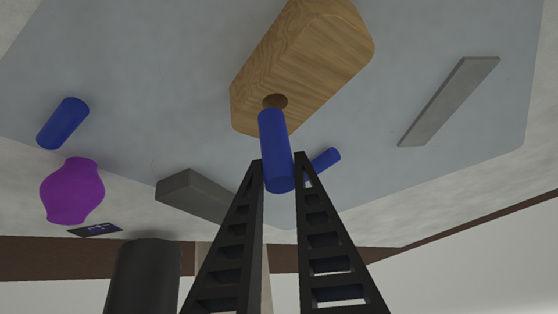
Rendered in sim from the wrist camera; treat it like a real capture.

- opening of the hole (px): [274, 103]
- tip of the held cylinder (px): [271, 117]
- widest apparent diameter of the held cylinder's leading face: 27 px
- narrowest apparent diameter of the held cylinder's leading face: 20 px
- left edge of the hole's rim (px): [261, 105]
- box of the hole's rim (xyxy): [261, 93, 288, 112]
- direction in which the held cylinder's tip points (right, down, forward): [-0.12, -0.78, 0.62]
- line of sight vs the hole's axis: 47 degrees

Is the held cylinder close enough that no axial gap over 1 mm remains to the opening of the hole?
no
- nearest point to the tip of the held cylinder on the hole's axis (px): [277, 118]
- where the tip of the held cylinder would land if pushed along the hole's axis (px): [268, 102]

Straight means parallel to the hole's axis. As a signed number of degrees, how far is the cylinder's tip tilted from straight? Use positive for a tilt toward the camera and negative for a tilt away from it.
-6°
